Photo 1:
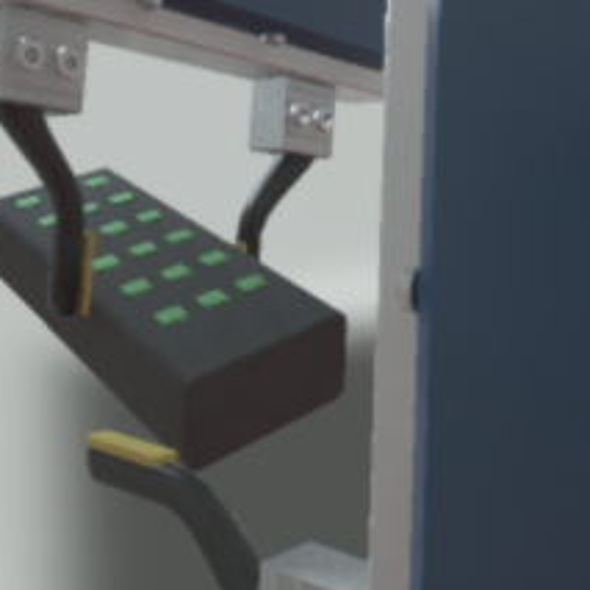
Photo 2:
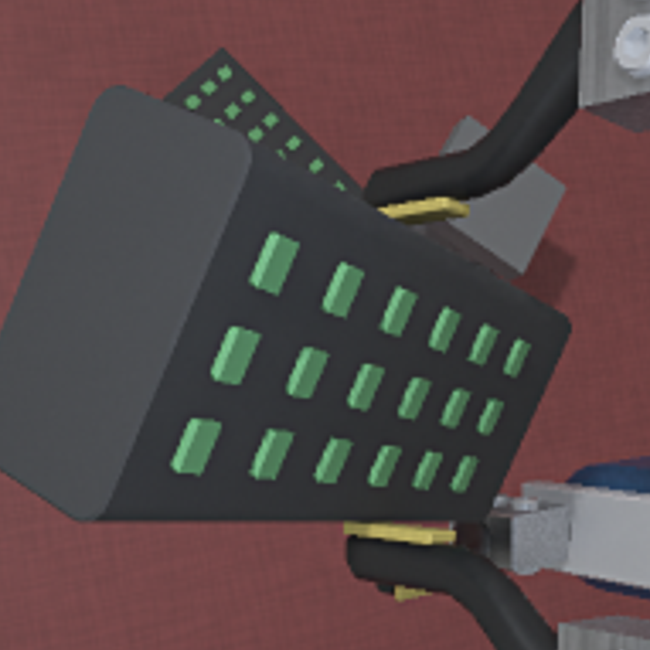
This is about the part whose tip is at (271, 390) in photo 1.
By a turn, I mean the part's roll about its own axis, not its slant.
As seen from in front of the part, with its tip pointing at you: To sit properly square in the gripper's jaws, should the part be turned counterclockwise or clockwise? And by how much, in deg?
clockwise, 23 deg

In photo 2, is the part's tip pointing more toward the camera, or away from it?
away

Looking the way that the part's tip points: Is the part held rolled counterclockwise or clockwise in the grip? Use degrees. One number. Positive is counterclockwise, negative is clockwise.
-23

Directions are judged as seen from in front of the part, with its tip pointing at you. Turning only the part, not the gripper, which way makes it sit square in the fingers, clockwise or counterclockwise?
clockwise

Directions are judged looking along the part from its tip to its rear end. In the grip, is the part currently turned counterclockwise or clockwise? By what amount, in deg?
counterclockwise, 23 deg
